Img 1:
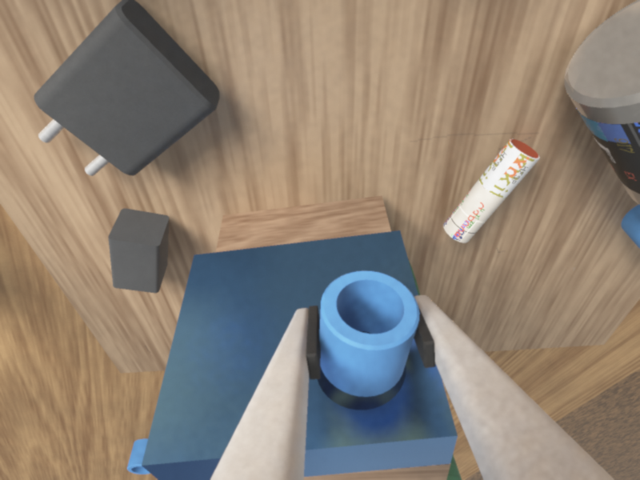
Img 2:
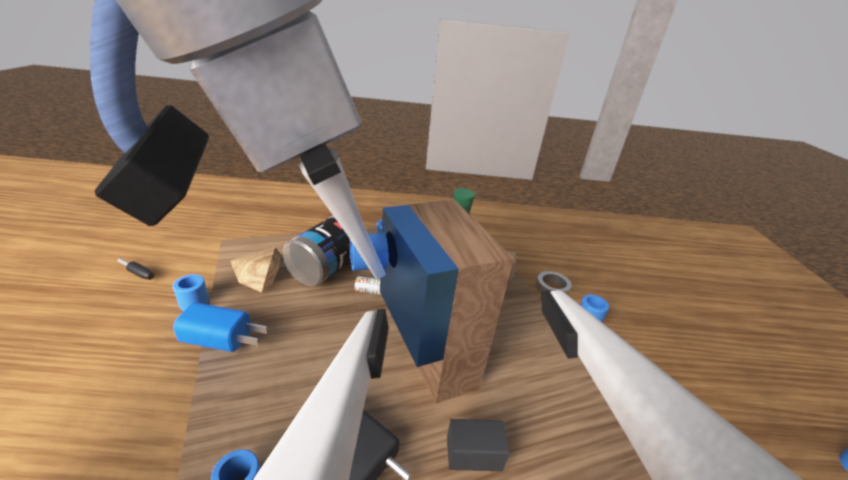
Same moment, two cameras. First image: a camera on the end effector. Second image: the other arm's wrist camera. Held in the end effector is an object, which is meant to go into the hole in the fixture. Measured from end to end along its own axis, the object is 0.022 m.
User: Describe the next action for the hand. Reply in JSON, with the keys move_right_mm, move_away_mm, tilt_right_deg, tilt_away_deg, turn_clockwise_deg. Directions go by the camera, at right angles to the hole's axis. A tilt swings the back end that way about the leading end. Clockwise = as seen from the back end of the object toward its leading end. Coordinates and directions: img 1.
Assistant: {"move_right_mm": -0.6, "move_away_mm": -0.7, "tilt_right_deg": -8, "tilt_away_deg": 0, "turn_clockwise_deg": 0}
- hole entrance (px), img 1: (360, 365)
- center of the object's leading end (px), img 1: (361, 355)
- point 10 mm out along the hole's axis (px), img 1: (358, 345)
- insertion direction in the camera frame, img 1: [0.12, 0.72, 0.68]
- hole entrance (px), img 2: (391, 249)
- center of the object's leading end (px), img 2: (385, 250)
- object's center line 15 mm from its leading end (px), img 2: (362, 252)
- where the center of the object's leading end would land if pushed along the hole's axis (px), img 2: (390, 249)
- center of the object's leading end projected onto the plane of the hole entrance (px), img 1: (362, 363)
